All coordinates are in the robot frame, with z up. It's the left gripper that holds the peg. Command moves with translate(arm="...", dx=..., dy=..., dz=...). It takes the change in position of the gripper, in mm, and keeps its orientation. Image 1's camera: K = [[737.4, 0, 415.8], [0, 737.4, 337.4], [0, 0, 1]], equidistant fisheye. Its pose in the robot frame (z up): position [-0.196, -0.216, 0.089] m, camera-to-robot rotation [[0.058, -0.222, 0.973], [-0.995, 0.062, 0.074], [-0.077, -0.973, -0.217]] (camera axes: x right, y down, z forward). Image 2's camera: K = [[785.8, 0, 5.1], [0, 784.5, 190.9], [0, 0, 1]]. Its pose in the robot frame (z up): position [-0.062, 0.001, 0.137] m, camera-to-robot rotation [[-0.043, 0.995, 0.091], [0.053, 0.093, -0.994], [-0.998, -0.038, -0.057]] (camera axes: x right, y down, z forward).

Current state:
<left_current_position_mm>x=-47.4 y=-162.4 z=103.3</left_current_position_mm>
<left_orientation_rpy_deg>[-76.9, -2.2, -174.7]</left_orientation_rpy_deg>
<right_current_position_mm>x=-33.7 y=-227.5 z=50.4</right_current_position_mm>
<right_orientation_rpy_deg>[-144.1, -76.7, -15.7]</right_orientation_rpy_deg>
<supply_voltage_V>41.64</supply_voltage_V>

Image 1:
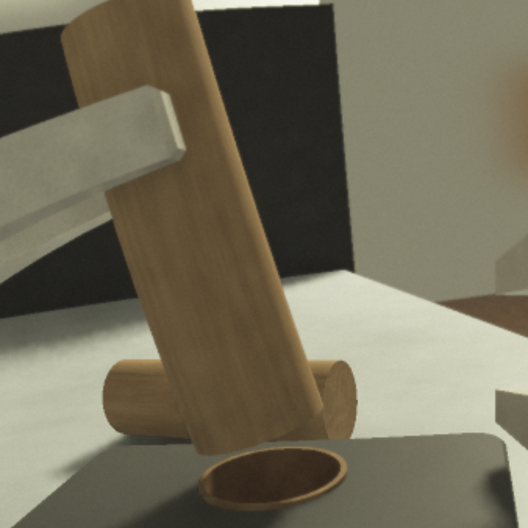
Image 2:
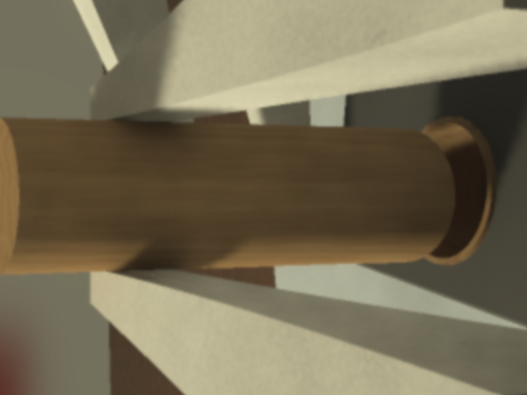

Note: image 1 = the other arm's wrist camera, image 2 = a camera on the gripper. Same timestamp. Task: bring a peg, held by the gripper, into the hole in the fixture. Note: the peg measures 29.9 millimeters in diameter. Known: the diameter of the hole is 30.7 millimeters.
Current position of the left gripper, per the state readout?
x=-47.4 y=-162.4 z=103.3

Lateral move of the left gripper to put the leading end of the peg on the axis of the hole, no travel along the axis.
translate(arm="left", dx=-1.3, dy=-1.7, dz=0.0)

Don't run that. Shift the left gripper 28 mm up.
translate(arm="left", dx=0.0, dy=0.0, dz=28.0)
